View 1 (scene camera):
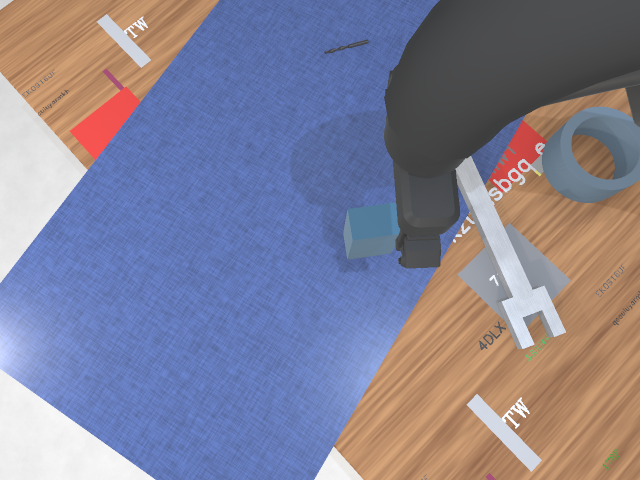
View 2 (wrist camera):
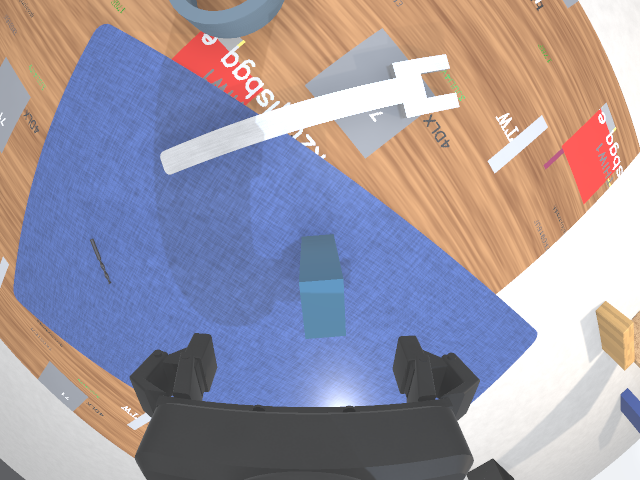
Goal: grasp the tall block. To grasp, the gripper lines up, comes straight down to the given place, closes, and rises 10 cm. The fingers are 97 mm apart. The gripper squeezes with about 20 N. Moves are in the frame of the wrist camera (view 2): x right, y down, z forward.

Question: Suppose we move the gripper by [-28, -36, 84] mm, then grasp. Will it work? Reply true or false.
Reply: false

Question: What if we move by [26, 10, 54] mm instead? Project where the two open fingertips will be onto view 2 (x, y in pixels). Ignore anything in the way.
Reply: [275, 342] and [412, 340]

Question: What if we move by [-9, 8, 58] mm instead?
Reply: [227, 335] and [363, 337]

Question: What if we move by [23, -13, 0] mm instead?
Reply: [256, 331] and [437, 329]

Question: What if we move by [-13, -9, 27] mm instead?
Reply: [207, 322] and [365, 325]

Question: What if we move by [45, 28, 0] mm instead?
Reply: [299, 402] and [465, 391]

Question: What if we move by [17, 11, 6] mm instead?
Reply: [248, 369] and [420, 366]

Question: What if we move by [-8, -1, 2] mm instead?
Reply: [201, 347] and [379, 351]

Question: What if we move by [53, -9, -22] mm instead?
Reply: [312, 354] and [502, 342]
